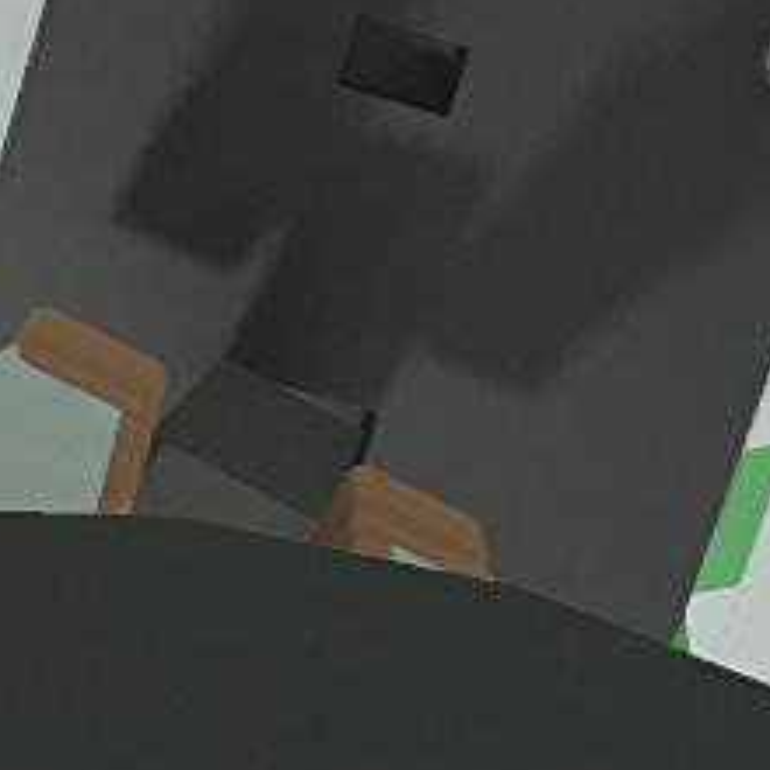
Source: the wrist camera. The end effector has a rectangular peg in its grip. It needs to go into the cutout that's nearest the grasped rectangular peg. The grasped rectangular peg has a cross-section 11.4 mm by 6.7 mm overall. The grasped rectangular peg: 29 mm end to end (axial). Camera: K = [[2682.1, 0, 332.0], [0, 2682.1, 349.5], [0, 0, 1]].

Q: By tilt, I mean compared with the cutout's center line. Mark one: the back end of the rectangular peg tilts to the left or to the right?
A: left
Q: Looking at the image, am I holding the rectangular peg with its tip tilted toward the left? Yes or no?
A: No
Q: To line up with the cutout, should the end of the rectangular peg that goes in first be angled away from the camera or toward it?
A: toward
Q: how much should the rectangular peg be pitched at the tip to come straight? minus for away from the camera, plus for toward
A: +7°
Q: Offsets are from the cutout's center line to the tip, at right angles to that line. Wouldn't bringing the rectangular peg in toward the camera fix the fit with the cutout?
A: No
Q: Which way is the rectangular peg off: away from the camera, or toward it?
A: toward
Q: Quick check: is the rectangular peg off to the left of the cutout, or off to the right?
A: It's off to the left.
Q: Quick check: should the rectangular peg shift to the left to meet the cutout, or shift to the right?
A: It should shift to the right.
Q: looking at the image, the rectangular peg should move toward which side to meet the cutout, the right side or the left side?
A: the right side
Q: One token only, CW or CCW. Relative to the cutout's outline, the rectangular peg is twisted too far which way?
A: CW
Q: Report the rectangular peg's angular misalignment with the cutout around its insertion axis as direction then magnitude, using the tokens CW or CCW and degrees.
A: CW 10
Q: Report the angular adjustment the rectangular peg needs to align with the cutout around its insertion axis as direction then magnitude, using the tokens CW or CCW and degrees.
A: CCW 10
